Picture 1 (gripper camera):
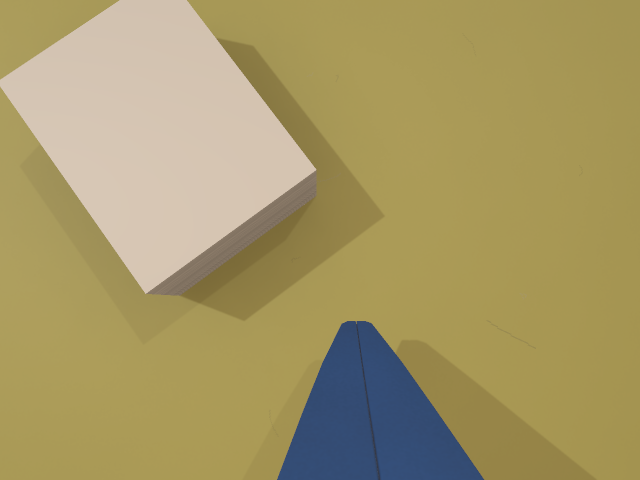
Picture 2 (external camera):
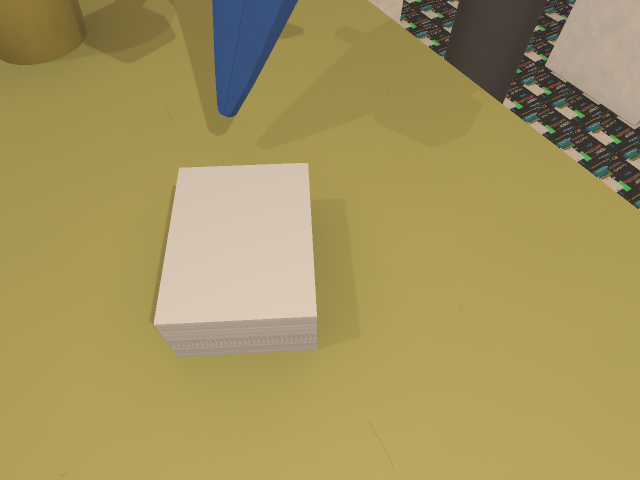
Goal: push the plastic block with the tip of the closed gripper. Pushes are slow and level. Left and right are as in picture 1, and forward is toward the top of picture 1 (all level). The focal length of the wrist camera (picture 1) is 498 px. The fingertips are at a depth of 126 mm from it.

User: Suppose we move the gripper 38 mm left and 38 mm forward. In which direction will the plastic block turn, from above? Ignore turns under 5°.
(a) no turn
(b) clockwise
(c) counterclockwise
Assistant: a

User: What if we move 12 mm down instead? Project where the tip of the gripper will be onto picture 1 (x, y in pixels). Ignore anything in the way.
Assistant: (352, 325)

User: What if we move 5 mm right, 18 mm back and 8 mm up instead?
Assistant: (380, 406)

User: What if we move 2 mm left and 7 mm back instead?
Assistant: (349, 355)
